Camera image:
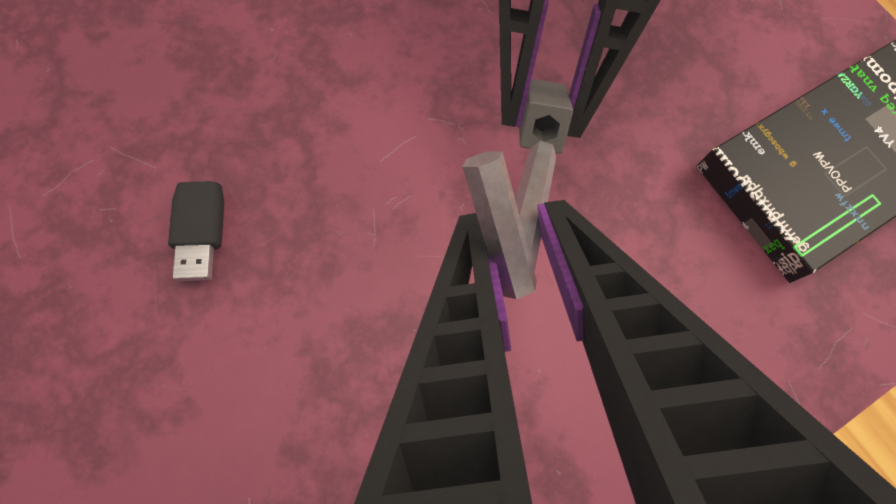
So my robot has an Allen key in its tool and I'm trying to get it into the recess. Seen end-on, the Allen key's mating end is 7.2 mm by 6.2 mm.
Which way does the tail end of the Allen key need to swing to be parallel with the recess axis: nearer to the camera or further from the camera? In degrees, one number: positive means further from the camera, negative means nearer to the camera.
3
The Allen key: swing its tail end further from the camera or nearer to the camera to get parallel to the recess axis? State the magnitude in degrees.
Further, 3 degrees
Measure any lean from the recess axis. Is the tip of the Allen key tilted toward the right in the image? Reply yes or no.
yes
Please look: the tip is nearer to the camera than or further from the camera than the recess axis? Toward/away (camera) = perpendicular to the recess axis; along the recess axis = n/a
Further
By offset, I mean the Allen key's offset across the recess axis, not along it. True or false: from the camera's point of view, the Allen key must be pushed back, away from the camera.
False
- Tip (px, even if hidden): [543, 152]
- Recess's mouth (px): [546, 128]
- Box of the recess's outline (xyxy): [532, 115, 559, 141]
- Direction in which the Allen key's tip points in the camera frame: [0.22, -0.48, 0.85]
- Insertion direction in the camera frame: [0.09, -0.51, 0.86]
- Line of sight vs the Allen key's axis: 20 degrees
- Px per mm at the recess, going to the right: 3.8
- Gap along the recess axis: 6.2 mm
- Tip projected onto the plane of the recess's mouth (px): [542, 144]
